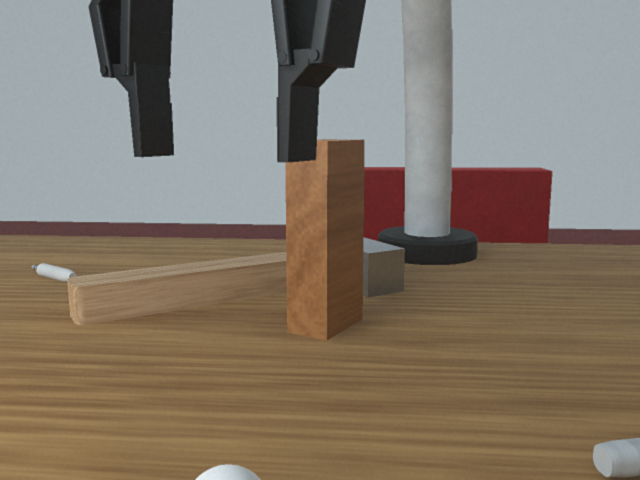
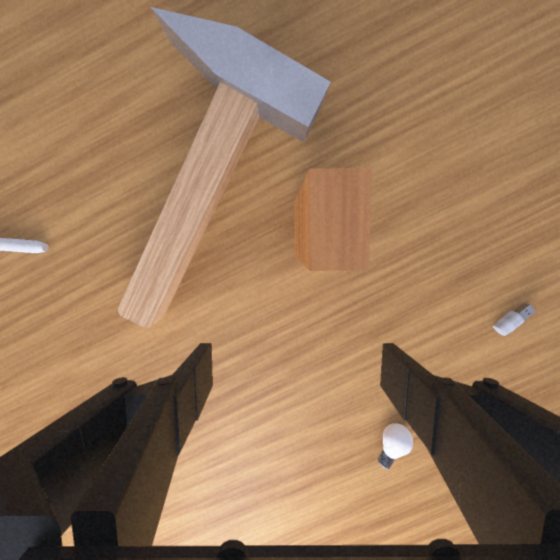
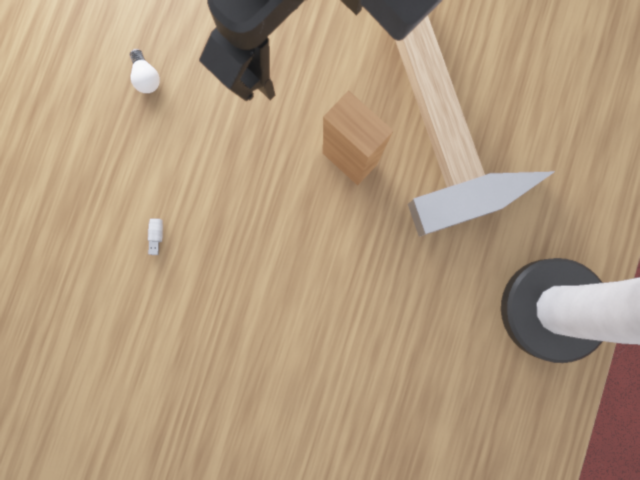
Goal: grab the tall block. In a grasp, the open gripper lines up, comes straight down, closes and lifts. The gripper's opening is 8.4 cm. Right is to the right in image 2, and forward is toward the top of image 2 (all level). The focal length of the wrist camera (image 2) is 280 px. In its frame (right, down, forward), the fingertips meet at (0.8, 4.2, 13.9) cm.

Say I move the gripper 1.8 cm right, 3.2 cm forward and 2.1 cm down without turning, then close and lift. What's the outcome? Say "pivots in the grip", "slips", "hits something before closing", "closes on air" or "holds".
closes on air

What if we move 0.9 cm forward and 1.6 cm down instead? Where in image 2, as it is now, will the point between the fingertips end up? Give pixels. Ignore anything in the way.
(295, 335)

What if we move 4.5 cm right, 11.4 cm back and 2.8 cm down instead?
(360, 509)
